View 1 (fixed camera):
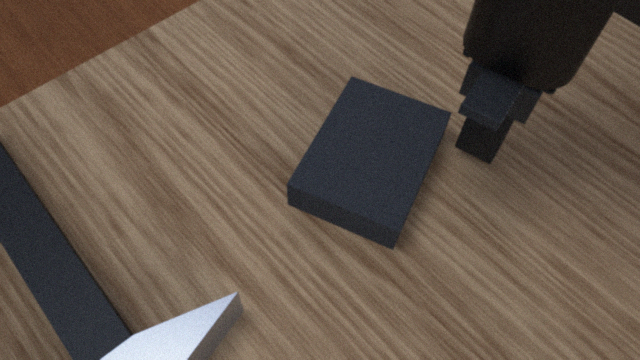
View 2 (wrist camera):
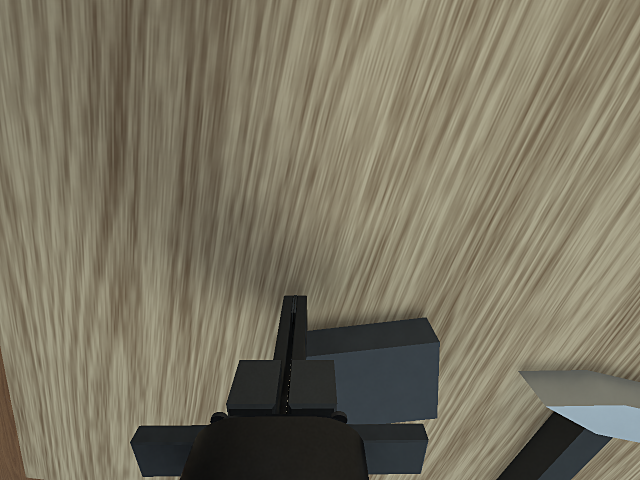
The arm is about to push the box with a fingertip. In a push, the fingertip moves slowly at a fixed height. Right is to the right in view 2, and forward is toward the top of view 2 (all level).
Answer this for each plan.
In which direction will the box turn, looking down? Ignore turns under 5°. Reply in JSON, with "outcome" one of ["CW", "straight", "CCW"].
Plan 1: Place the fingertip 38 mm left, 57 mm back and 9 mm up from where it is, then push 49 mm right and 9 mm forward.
{"outcome": "straight"}
